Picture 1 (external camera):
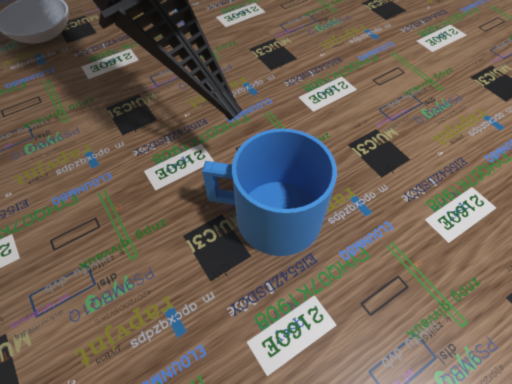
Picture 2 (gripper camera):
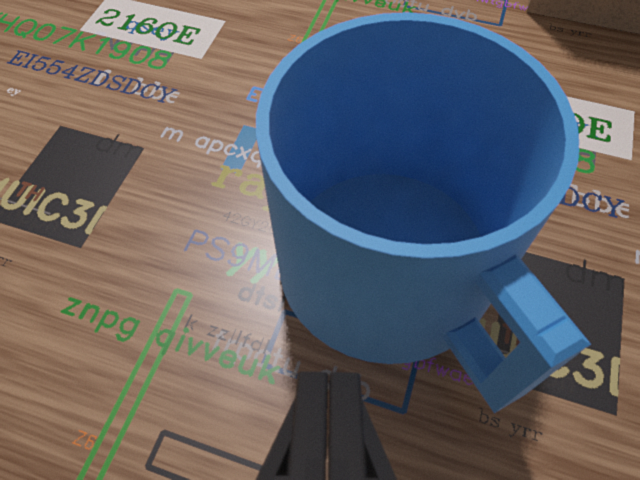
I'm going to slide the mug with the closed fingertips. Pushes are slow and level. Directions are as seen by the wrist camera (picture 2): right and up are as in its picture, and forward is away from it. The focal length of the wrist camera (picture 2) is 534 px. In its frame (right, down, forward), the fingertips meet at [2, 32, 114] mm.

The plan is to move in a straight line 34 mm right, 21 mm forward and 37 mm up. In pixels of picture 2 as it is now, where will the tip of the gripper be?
[463, 221]

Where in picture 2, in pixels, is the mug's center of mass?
[403, 225]

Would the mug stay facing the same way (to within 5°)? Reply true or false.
false
